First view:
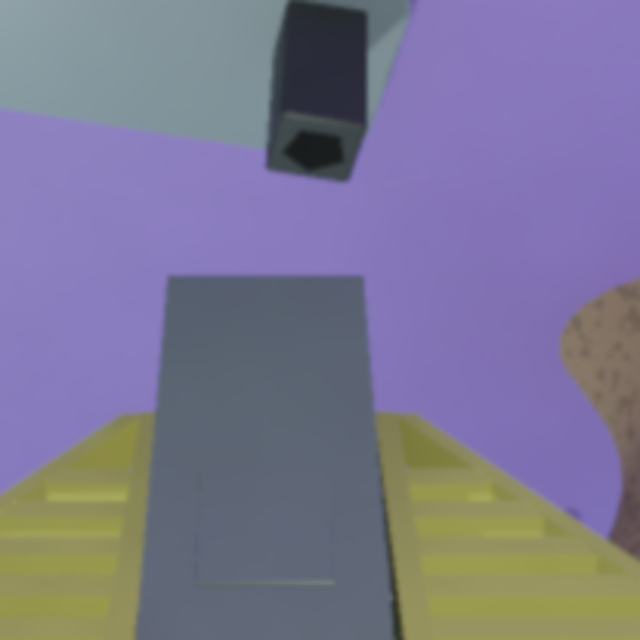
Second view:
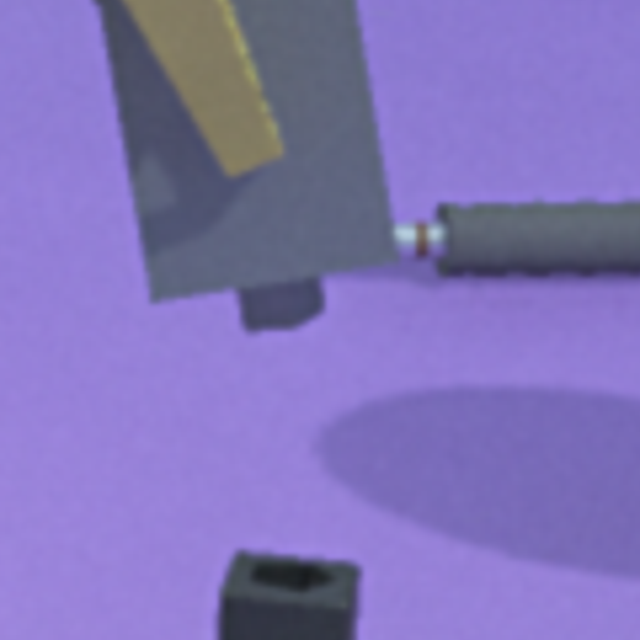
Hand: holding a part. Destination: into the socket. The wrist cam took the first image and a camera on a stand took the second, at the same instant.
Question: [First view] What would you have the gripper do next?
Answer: Swing the part's back end 3° left and 12° away from the camera, pivoting on its tip. Turn it 10° clockwise, as seen from its back end. Shift the part 4.6 mm right and 2.5 mm away from the camera. Then push it straight in.
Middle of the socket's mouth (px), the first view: [315, 150]
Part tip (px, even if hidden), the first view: [265, 308]
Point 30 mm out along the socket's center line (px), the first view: [306, 368]
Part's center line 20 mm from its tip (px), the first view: [265, 456]
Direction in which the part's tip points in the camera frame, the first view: [0.00, -0.57, 0.82]
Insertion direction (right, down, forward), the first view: [0.05, -0.73, 0.68]
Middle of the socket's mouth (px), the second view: [290, 575]
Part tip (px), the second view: [280, 319]
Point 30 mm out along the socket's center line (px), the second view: [312, 241]
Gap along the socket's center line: 24.5 mm
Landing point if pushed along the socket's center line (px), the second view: [262, 594]
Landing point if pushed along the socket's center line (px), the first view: [277, 134]
